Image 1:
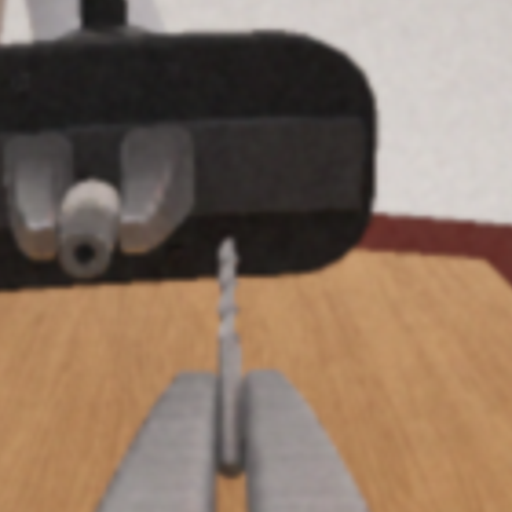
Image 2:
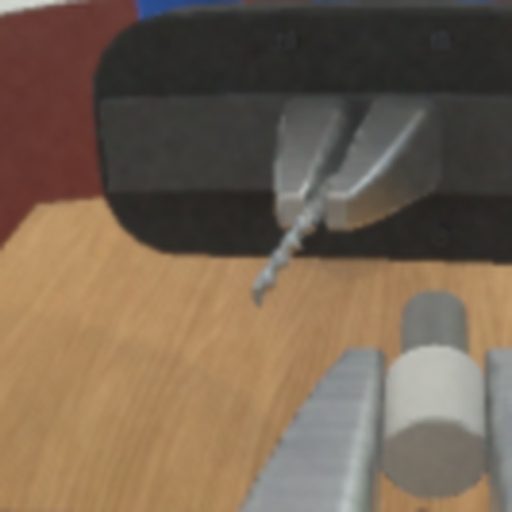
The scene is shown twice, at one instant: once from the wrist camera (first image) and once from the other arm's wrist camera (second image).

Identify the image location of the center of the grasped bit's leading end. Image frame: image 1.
[228, 247]
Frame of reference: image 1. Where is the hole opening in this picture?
[84, 254]
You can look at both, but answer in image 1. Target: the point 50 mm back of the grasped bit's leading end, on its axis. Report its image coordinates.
[230, 437]
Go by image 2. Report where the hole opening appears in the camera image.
[434, 316]
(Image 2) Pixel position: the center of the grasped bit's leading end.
[257, 297]
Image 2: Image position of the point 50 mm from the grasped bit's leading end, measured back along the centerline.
[327, 192]
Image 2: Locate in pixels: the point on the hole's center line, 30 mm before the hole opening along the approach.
[434, 215]
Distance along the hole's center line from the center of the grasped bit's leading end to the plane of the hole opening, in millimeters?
4 mm
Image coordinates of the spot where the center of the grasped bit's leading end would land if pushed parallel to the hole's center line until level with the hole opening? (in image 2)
[253, 311]
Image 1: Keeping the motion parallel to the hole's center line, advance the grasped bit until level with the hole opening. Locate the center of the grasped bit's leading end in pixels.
[226, 241]
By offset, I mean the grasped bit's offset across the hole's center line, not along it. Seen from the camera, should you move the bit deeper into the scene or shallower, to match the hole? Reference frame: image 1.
Deeper
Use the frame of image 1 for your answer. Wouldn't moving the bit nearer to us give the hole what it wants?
No
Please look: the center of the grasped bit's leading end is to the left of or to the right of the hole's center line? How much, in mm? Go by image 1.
right, 24 mm
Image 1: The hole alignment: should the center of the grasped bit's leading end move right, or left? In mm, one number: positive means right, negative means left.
-24
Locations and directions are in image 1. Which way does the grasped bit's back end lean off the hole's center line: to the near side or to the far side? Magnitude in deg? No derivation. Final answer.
far side, 8.4 deg
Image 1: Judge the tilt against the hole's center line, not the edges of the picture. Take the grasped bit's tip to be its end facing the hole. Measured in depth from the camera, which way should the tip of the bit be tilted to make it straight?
Away from the camera
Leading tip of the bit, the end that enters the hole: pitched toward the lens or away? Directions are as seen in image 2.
Toward the lens
